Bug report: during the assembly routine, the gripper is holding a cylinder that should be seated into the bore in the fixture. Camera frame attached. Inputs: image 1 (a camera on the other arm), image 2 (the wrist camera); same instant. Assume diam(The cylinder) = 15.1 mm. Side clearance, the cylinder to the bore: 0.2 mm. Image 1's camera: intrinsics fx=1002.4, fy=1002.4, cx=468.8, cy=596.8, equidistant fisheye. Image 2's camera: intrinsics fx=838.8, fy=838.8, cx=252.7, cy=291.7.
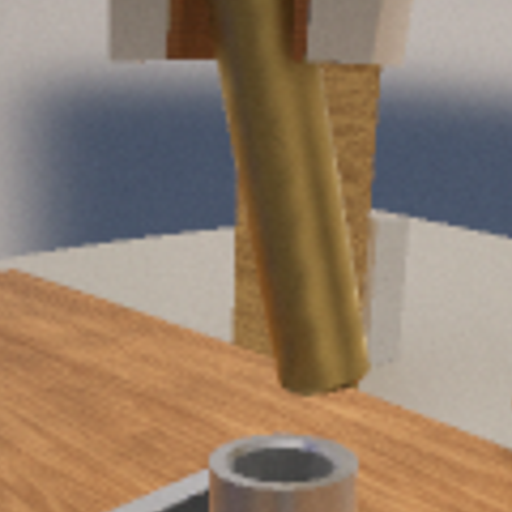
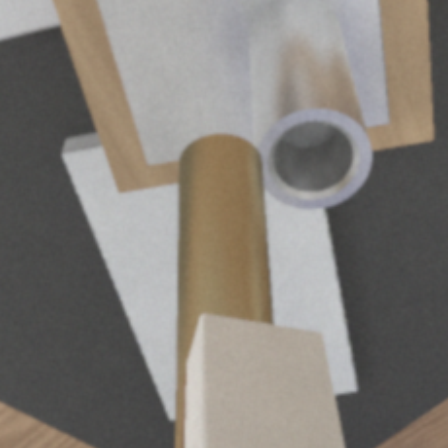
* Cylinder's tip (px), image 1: (326, 382)
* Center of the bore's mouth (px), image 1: (283, 459)
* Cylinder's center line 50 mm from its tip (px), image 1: (270, 74)
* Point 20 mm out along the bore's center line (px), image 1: (286, 328)
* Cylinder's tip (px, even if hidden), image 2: (220, 160)
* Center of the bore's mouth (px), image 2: (313, 161)
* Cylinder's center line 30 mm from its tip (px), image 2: (224, 293)
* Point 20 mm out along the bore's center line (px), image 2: (323, 222)
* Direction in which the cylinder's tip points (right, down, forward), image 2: [-0.04, -0.80, 0.60]
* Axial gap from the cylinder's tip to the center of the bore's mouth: 6.9 mm
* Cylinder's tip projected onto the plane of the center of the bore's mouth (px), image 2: (220, 140)
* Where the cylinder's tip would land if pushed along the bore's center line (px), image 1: (324, 421)
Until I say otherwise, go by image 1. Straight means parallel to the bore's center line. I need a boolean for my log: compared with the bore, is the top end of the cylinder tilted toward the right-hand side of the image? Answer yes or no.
no
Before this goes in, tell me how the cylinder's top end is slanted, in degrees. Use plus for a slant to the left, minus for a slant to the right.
+12.8°
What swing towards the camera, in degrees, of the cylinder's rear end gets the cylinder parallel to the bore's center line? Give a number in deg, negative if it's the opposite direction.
0.1
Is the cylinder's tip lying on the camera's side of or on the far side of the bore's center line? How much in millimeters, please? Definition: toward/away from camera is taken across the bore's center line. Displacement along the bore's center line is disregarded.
Far side, 17.1 mm
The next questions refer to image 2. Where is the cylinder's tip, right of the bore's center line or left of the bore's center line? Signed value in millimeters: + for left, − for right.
17.2
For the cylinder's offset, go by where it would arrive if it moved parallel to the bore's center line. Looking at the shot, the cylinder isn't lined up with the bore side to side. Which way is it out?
Left
